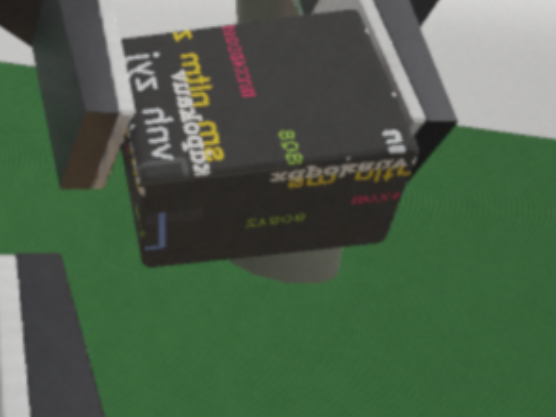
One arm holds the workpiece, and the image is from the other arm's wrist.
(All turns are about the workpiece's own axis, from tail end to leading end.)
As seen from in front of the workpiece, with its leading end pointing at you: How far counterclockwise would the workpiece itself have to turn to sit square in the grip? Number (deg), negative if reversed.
-14.5
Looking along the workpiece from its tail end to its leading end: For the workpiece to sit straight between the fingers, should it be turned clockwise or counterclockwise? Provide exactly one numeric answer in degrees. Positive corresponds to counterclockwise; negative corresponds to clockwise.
14.5
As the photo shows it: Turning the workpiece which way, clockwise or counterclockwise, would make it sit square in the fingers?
clockwise
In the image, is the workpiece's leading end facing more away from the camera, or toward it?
toward
